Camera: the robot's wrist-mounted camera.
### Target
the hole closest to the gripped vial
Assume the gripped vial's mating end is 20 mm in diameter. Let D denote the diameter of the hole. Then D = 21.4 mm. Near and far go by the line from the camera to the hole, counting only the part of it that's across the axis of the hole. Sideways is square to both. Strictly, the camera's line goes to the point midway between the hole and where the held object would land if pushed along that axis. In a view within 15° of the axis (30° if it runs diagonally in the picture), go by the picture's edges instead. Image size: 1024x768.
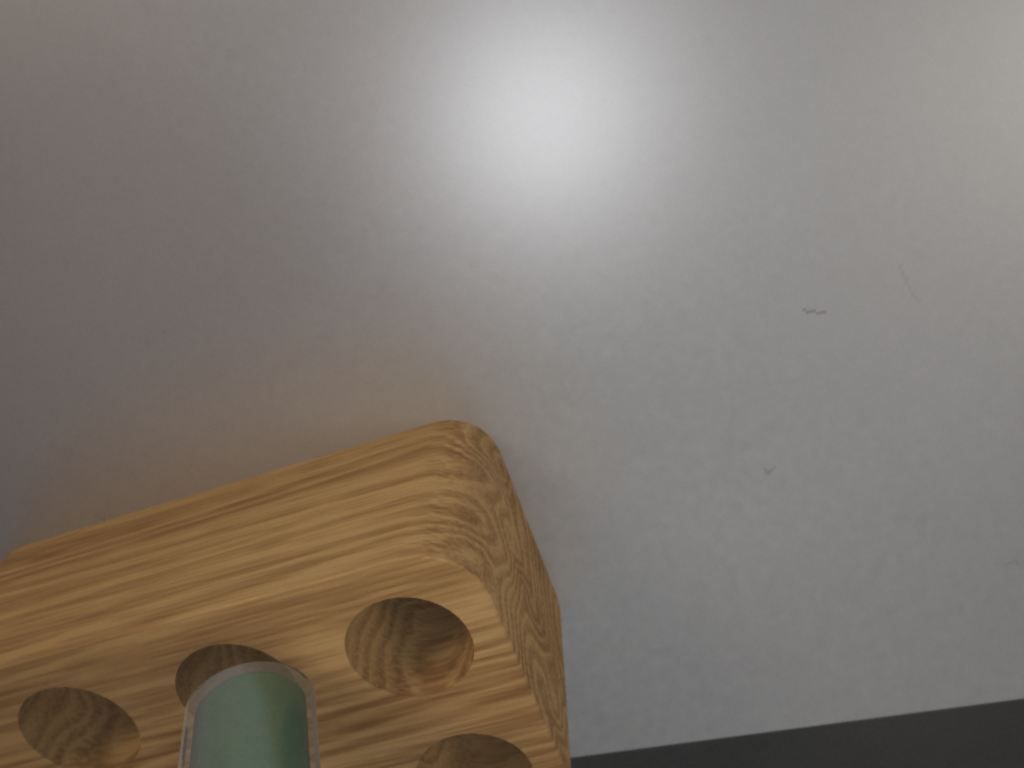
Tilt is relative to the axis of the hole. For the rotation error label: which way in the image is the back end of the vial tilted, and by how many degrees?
Right, 18°
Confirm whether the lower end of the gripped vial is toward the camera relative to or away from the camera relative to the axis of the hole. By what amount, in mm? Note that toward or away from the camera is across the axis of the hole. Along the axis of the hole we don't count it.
Toward, 4 mm
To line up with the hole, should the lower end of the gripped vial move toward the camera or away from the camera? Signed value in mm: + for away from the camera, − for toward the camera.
+4
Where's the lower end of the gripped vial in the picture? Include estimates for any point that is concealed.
[251, 703]
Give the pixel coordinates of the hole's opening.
[238, 691]
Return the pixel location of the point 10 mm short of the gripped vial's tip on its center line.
[250, 756]
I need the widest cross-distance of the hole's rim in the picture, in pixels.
127 px
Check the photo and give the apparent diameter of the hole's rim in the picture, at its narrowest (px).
89 px
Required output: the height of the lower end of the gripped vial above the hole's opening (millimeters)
4 mm
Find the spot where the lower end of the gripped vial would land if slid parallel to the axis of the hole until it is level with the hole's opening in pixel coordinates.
[260, 683]
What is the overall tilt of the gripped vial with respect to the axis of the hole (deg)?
19°
